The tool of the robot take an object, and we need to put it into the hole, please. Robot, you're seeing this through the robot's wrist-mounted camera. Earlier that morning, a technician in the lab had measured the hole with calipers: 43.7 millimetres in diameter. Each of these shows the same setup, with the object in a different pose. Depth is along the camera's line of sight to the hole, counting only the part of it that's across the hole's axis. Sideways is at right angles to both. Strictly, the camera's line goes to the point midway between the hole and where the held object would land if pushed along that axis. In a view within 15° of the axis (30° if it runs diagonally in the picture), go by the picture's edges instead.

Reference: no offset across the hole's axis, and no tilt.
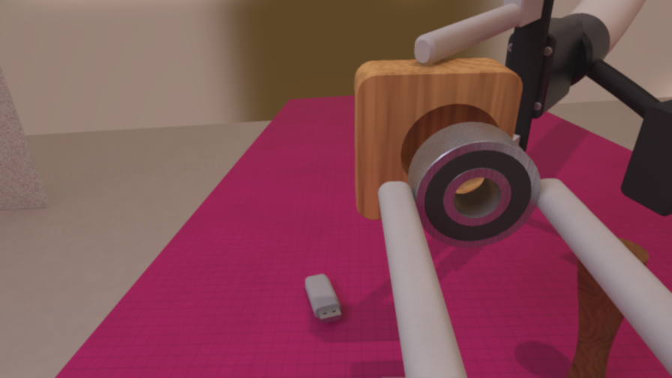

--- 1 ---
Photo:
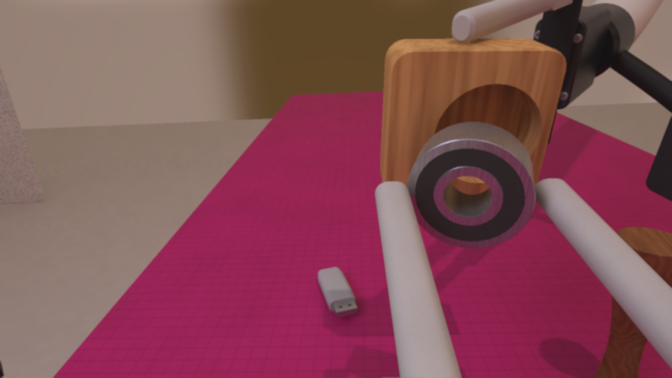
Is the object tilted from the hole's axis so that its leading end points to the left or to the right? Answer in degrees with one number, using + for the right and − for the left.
+19.5

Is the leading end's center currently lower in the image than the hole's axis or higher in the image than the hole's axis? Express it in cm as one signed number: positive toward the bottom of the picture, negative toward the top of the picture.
+0.94

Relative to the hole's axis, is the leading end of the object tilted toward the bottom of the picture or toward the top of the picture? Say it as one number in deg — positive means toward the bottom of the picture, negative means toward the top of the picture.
+0.4

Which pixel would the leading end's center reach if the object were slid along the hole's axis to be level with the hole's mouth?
(460, 157)

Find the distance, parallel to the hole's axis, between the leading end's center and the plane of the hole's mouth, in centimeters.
1.74 cm

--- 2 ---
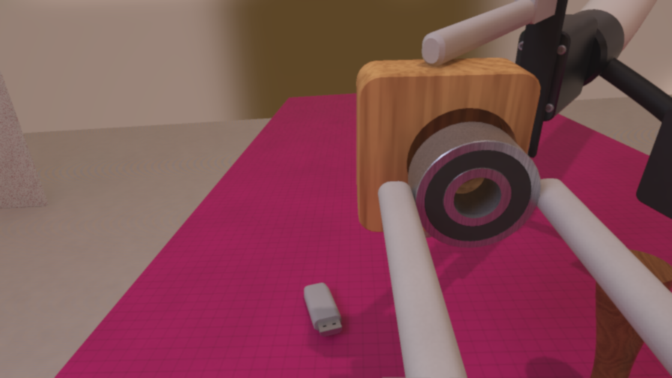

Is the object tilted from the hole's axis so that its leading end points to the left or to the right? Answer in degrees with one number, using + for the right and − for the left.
-0.4

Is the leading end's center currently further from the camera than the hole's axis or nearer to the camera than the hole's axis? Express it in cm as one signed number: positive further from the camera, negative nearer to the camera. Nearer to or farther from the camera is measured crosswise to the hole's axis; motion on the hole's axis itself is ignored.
+0.21

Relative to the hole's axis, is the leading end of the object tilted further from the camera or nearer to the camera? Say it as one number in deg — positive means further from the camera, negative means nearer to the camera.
+0.4

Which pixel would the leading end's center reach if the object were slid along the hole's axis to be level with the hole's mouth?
(459, 167)

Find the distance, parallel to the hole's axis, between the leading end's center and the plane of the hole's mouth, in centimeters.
0.70 cm

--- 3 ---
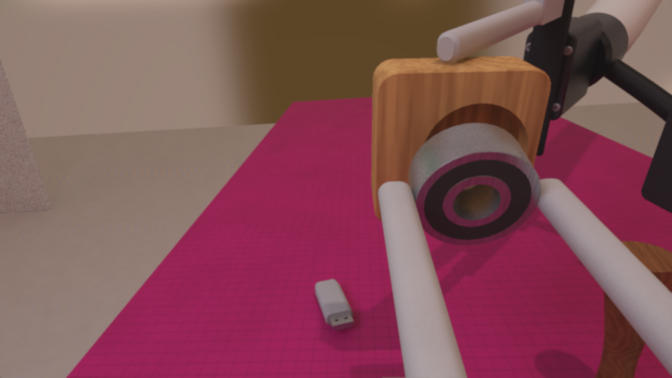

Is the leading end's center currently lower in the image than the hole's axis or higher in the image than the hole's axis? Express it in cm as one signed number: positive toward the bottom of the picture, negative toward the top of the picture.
+0.10

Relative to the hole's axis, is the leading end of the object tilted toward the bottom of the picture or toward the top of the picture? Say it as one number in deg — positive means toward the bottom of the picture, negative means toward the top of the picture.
-10.1

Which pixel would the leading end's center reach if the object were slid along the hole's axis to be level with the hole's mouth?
(455, 156)

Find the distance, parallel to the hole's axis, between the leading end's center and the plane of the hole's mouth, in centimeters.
1.50 cm

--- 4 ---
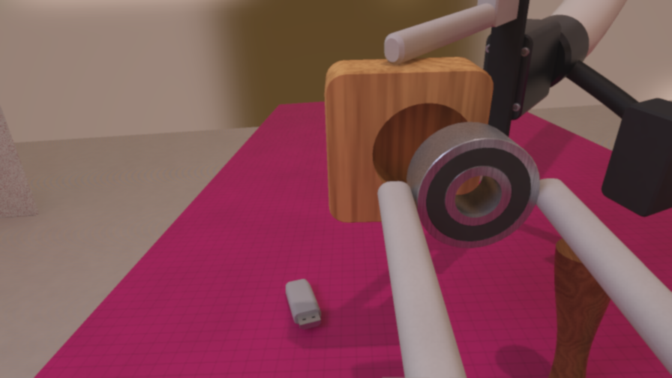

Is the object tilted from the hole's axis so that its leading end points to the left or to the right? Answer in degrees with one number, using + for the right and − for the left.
-3.0

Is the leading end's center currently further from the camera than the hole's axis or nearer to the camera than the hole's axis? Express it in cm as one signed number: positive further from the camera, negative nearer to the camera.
+0.76

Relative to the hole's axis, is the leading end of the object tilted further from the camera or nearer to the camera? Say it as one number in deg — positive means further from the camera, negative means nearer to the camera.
+0.4

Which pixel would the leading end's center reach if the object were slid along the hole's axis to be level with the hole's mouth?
(450, 156)

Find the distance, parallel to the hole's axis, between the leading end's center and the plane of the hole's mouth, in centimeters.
1.83 cm

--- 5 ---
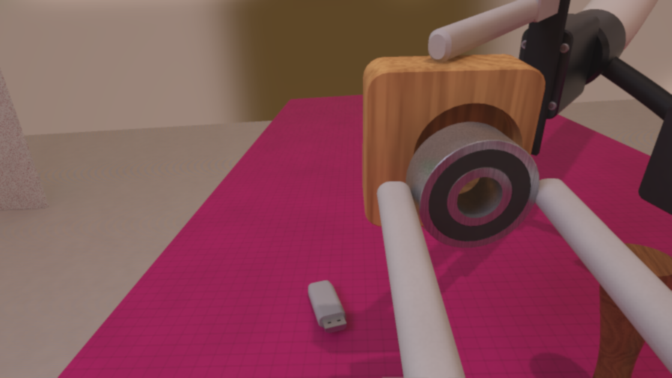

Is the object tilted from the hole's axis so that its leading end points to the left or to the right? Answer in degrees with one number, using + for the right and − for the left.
-6.4

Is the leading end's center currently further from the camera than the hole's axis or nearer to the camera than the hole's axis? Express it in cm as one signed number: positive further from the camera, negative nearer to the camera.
+0.06

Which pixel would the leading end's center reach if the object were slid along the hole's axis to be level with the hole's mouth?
(454, 164)

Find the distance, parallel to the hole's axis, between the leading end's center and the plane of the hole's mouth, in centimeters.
1.00 cm

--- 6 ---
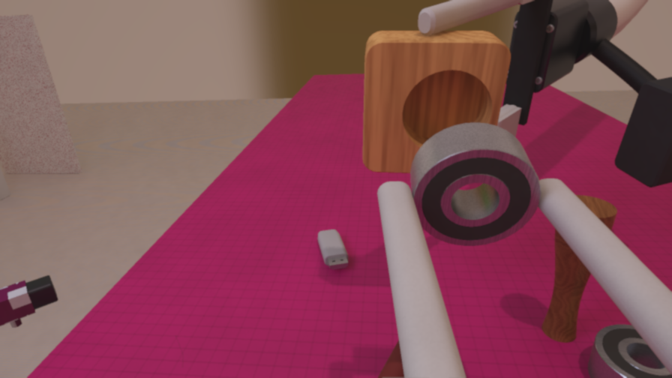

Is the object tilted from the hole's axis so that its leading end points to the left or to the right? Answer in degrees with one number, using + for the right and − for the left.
+3.3

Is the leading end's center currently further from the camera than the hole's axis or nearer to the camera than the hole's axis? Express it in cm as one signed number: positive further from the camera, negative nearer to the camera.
+0.25

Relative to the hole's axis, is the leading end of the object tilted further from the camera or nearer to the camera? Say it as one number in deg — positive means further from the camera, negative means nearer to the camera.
-4.1

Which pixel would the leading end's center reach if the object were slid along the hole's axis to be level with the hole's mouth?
(446, 119)

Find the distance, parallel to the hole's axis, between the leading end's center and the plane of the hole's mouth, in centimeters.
5.56 cm

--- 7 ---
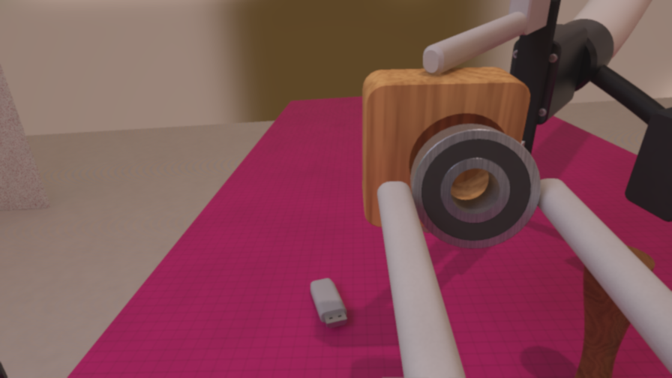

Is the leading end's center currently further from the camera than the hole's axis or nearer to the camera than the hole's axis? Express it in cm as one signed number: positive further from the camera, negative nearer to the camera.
-0.30

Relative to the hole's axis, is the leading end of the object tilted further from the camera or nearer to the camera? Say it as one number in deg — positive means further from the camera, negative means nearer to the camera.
+15.6

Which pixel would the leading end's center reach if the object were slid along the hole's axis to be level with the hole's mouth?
(454, 157)

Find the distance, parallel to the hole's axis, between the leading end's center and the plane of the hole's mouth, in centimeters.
2.11 cm
